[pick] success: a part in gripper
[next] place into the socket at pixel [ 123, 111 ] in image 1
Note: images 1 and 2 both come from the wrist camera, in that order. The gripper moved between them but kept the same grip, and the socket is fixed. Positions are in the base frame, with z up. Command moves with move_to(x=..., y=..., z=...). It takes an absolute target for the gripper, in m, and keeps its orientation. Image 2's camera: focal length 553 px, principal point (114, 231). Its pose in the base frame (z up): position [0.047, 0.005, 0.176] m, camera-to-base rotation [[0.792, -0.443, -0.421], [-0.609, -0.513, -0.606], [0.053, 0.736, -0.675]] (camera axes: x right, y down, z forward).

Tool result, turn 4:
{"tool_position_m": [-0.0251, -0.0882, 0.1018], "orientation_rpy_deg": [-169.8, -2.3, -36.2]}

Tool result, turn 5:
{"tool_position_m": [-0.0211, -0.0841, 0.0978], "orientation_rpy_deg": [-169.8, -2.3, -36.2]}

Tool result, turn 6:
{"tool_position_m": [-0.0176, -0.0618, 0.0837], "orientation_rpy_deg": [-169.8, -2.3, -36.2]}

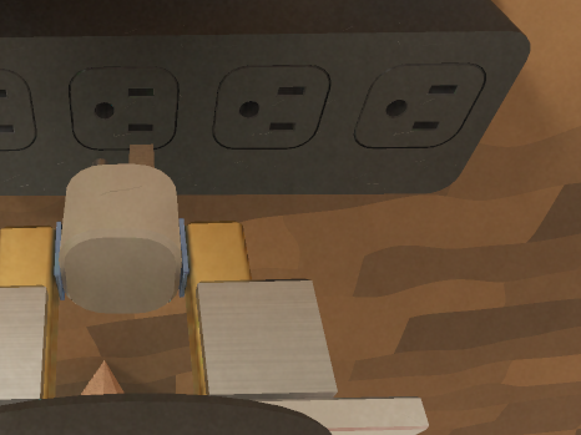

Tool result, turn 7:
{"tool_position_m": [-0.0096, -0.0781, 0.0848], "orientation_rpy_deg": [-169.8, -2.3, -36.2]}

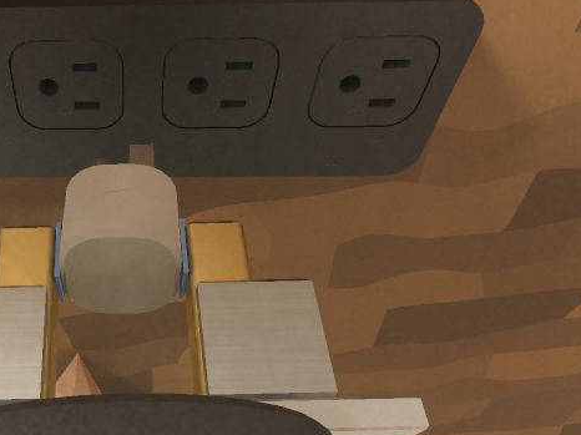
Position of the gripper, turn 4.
[-0.0251, -0.0882, 0.1018]
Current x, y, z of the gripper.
[-0.0096, -0.0781, 0.0848]
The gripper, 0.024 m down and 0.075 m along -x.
move_to(x=-0.0846, y=-0.0781, z=0.0608)
